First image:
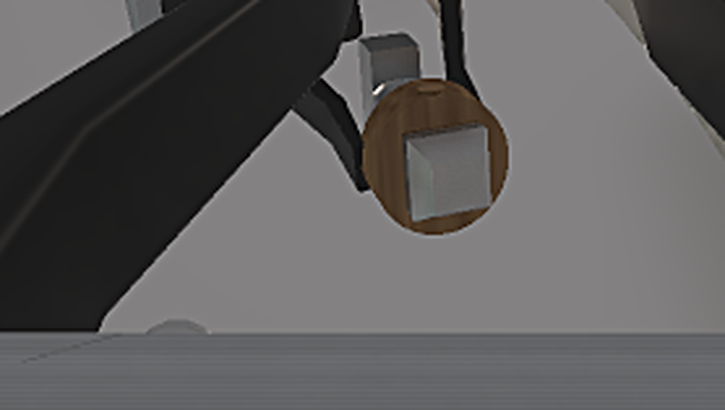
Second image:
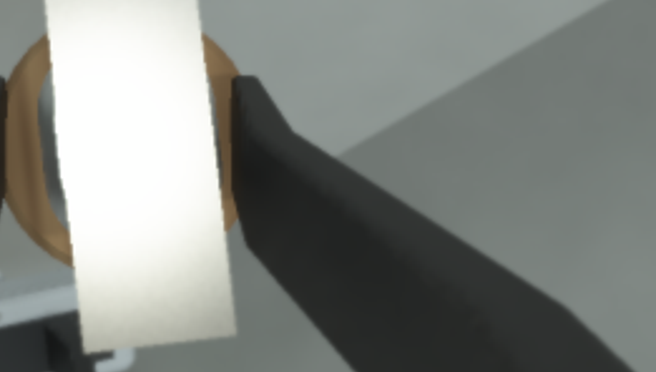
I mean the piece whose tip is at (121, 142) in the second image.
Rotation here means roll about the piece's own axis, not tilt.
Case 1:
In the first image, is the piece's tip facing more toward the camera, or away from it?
toward
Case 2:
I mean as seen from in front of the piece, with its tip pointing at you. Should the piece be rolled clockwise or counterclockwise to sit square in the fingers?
counterclockwise
